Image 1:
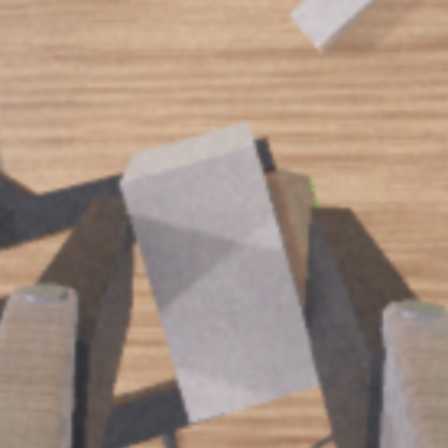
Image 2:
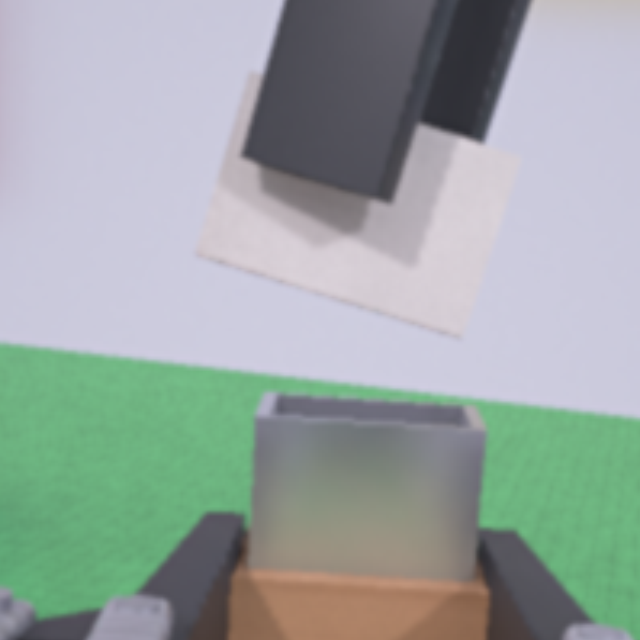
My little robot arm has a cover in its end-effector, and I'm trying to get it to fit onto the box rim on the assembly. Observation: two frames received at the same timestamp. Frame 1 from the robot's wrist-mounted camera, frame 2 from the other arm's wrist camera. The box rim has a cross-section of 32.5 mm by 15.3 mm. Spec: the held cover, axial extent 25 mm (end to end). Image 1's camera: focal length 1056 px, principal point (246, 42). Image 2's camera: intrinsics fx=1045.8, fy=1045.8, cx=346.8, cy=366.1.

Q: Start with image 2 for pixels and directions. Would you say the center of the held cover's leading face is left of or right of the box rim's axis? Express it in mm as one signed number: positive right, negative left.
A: -6.8
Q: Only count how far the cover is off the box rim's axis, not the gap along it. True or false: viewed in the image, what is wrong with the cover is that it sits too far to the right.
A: False
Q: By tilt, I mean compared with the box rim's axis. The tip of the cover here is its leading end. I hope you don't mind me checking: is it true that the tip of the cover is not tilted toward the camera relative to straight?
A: No
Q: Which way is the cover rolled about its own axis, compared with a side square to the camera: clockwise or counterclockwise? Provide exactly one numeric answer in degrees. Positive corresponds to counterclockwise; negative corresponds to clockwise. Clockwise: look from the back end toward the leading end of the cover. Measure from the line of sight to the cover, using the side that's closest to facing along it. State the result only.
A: -1
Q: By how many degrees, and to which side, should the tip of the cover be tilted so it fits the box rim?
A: 14° to the right
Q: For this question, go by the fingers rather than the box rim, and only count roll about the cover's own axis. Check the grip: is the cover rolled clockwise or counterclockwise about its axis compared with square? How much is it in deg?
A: counterclockwise, 19°
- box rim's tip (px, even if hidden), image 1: (243, 274)
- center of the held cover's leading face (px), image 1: (220, 242)
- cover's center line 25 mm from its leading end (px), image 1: (222, 284)
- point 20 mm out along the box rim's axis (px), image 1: (228, 282)
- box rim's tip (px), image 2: (370, 410)
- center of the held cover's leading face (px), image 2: (330, 295)
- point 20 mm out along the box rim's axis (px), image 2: (379, 274)
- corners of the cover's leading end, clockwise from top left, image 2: (194, 255), (215, 255), (449, 329), (462, 339)
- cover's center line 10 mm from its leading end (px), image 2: (351, 228)
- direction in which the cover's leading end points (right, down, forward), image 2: [-0.30, 0.95, 0.10]
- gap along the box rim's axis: 16.6 mm
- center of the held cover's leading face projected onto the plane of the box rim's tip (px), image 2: (324, 407)
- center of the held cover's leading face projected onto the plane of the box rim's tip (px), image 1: (233, 238)
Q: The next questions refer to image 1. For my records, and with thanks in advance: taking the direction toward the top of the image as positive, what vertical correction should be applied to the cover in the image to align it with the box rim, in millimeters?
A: -6.5 mm
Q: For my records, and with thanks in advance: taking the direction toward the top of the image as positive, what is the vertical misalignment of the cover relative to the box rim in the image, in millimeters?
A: +6.5 mm
